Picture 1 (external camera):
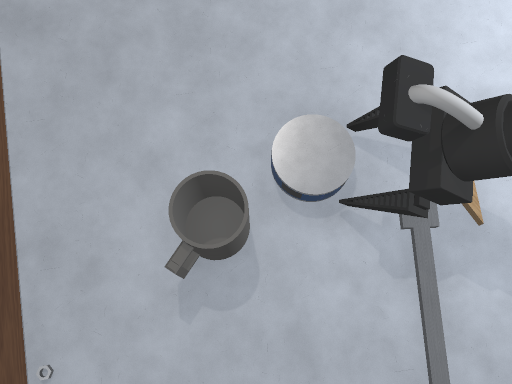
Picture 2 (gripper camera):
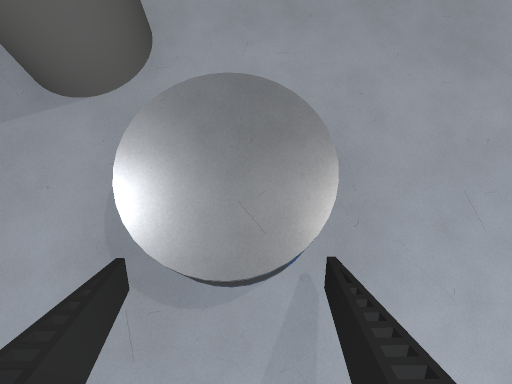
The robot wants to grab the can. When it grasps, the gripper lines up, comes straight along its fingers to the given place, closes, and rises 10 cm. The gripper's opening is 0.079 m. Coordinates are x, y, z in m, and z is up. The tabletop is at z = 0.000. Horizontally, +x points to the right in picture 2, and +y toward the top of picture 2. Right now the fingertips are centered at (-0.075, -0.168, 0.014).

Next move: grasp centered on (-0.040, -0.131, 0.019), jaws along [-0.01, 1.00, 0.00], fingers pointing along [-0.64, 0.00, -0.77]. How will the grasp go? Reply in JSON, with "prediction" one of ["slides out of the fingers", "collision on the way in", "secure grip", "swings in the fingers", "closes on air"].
{"prediction": "slides out of the fingers"}
